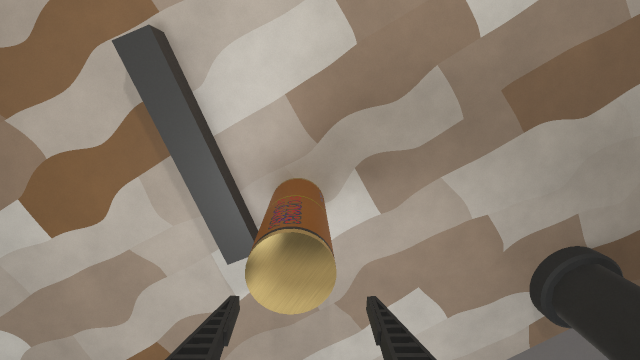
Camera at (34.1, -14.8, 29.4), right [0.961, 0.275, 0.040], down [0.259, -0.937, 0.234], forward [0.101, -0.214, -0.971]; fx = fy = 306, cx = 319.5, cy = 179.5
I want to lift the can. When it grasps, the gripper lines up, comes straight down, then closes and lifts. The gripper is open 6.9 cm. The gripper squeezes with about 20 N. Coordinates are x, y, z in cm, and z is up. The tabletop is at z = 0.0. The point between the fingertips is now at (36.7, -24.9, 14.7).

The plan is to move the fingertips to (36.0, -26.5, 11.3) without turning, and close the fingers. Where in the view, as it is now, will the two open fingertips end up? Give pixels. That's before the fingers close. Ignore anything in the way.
(234, 288) and (339, 288)

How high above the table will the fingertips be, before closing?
11.3 cm

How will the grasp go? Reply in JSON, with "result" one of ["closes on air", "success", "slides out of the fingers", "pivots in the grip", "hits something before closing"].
{"result": "slides out of the fingers"}

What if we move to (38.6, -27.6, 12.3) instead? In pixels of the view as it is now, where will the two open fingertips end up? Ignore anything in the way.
(267, 320) and (373, 320)

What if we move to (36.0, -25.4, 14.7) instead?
(225, 307) and (351, 307)
